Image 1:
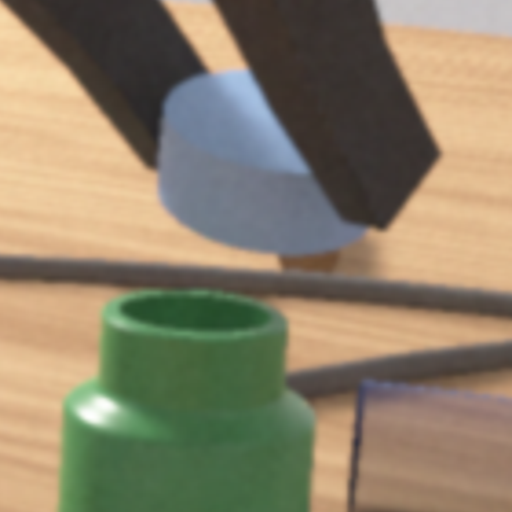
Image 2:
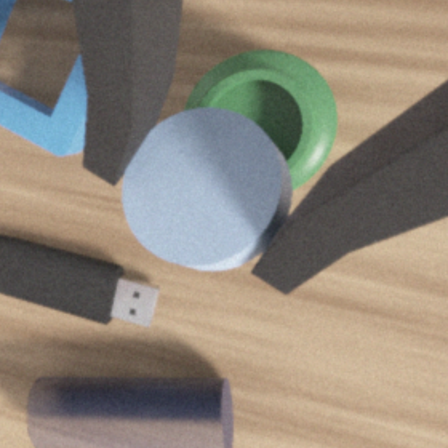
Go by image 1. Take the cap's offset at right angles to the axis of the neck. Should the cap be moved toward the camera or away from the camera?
toward the camera

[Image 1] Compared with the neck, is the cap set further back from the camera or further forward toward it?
Further back

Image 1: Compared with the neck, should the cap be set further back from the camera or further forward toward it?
Further forward

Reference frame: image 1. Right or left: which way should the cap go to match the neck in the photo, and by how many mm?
Left, 8.0 mm

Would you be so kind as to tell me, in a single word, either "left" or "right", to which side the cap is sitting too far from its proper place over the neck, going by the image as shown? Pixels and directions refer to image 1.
right

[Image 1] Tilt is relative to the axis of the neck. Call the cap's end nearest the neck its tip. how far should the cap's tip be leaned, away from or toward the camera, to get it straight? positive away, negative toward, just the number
-17°

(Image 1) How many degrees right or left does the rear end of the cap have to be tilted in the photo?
3° left.
